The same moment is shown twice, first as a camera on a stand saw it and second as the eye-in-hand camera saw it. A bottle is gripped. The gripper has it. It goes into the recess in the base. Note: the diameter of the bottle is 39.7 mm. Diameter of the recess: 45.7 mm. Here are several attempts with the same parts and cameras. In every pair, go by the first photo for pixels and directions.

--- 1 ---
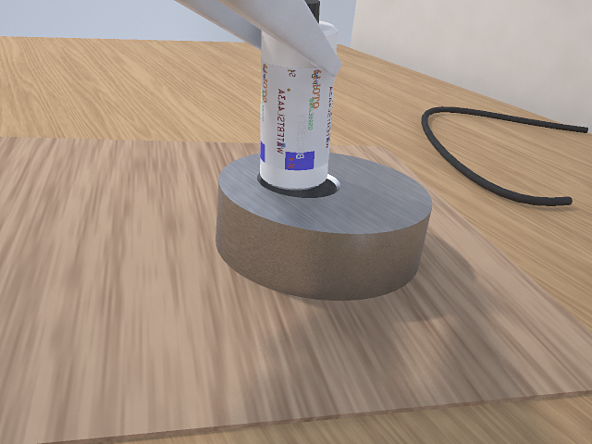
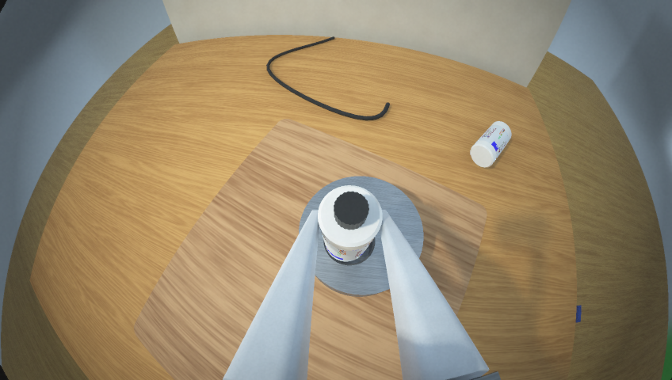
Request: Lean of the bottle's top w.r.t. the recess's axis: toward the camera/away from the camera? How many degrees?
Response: Toward, 4°

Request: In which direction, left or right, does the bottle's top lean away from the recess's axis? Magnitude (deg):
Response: Left, 4°
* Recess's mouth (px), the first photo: (298, 181)
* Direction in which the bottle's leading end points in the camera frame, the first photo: [-0.04, 0.87, 0.49]
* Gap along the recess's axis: 1.8 mm

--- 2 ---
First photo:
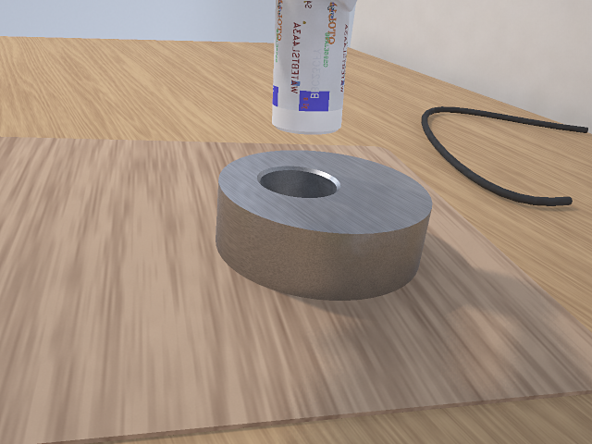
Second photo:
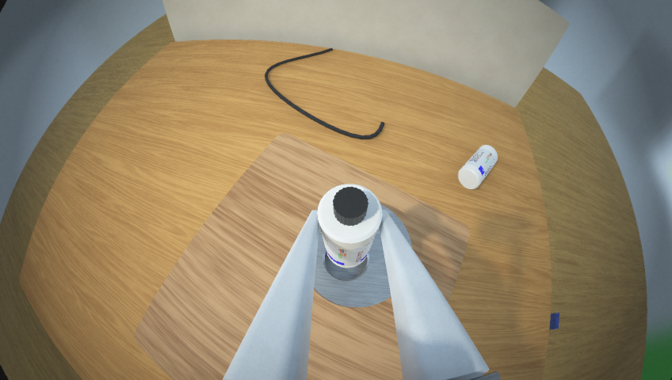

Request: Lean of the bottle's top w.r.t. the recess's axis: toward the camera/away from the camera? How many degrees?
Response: Away, 4°

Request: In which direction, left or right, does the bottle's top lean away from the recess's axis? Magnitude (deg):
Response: Left, 3°
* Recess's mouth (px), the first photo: (298, 181)
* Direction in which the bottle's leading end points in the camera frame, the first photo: [-0.05, 0.93, 0.36]
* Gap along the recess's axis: 31.5 mm

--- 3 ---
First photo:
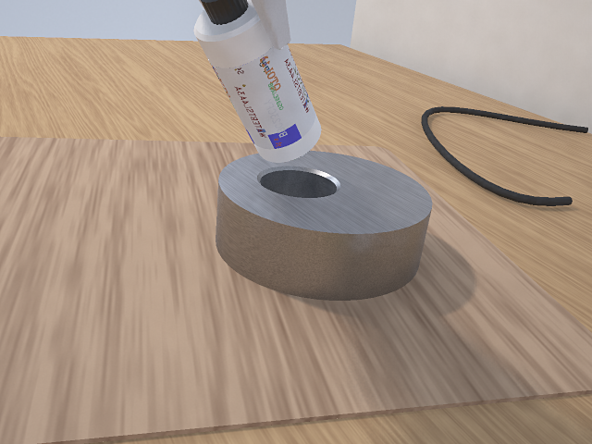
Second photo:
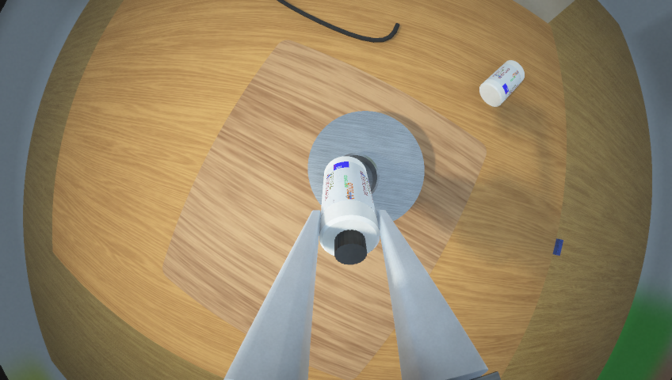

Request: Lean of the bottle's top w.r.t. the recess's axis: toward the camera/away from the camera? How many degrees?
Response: Toward, 26°

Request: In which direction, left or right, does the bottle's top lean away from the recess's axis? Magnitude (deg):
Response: Left, 24°
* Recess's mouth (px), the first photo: (298, 181)
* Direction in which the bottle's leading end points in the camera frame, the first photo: [0.33, 0.61, 0.72]
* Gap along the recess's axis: 21.8 mm

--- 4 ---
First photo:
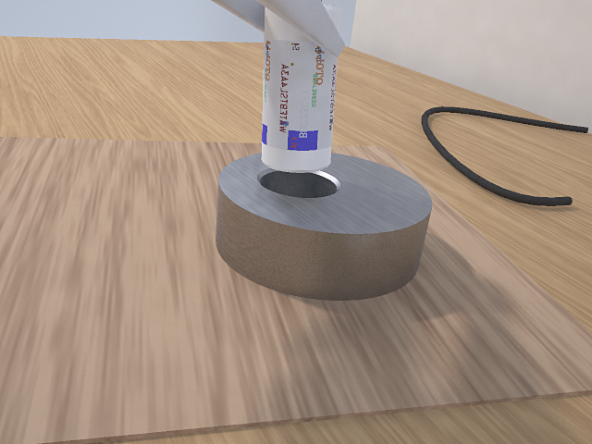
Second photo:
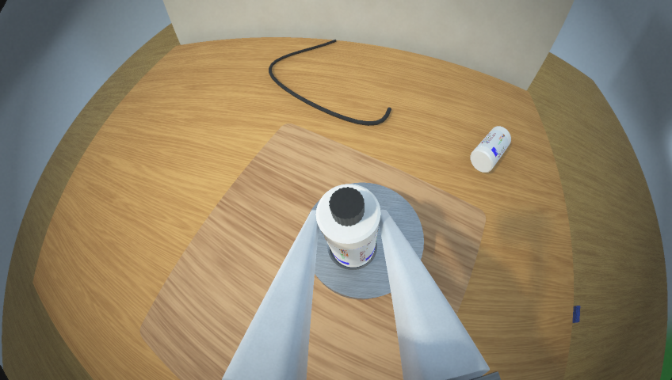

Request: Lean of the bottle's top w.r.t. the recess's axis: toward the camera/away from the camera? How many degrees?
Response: Away, 4°

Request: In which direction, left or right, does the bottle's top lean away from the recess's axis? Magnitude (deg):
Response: Left, 4°
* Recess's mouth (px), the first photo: (298, 181)
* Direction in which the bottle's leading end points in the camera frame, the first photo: [-0.04, 0.93, 0.36]
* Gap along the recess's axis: 11.6 mm

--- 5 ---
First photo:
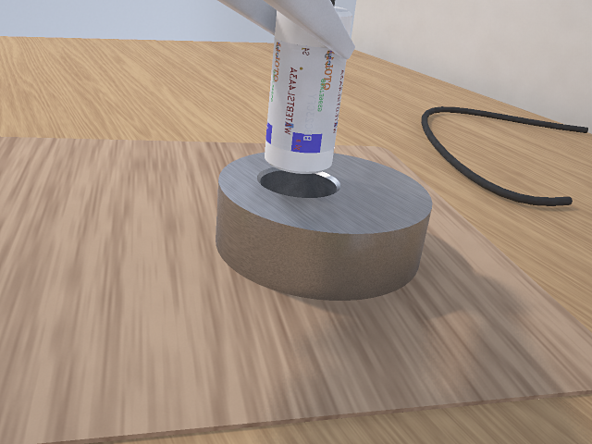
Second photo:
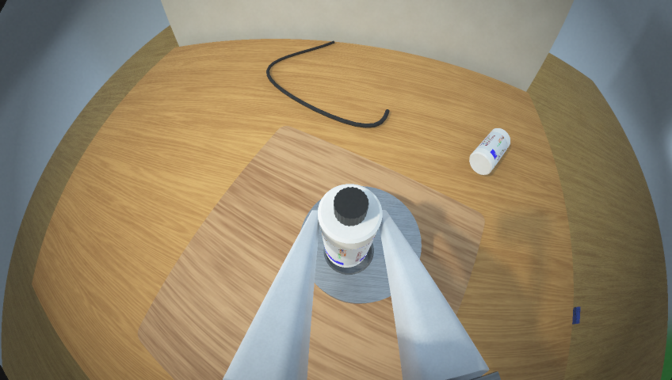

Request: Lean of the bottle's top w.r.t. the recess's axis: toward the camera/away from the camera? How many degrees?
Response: 0°

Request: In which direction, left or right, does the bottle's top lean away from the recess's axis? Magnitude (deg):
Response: 0°
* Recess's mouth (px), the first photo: (298, 181)
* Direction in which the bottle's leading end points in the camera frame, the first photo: [-0.10, 0.90, 0.43]
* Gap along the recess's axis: 10.6 mm
